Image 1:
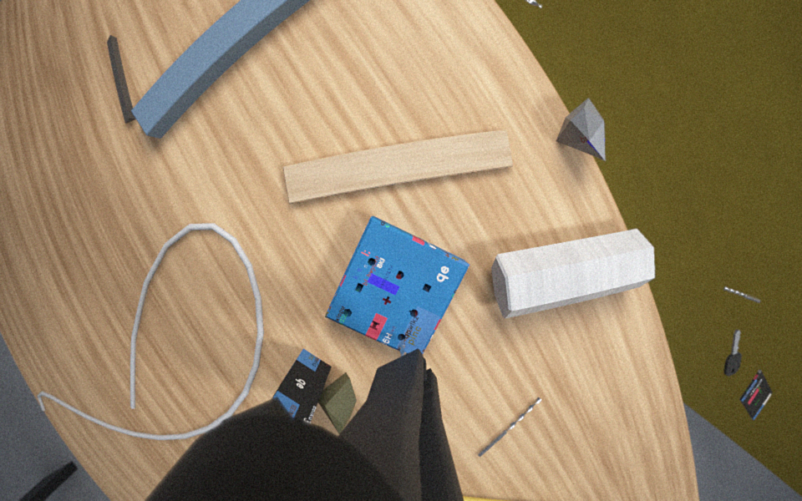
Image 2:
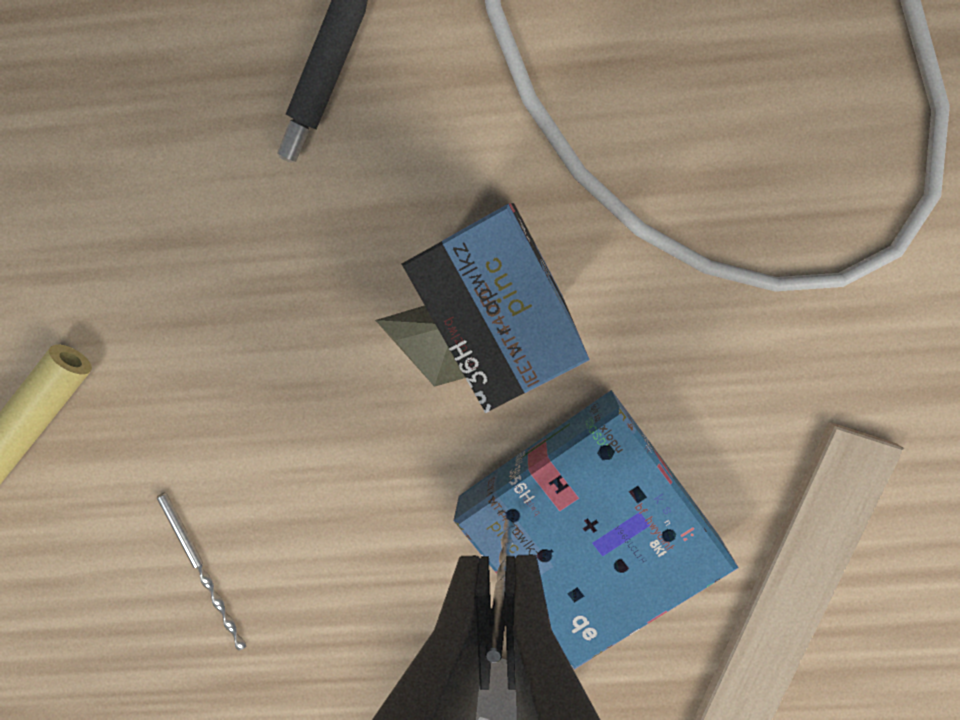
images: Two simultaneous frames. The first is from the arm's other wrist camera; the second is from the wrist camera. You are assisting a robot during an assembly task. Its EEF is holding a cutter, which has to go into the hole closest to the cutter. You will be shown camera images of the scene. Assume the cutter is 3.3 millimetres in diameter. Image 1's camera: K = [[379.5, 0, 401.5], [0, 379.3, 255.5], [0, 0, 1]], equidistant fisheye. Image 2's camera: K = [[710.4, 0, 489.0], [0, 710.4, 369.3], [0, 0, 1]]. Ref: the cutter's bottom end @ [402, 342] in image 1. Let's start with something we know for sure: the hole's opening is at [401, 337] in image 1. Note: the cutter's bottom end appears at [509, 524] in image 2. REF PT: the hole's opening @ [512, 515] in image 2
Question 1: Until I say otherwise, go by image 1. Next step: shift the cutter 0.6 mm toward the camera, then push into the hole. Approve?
Yes. It's already straight, so go ahead.
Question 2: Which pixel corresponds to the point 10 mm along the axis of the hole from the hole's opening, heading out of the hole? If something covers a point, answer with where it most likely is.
[401, 344]
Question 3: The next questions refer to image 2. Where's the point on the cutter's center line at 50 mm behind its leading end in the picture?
[496, 632]
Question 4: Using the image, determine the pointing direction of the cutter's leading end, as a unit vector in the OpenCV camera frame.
[0.08, -0.24, 0.97]
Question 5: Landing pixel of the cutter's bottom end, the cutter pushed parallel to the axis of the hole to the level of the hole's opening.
[510, 515]
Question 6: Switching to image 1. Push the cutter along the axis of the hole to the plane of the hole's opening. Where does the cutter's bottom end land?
[402, 338]
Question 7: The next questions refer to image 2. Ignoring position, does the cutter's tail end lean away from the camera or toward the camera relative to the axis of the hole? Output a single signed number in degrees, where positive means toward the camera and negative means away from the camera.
0
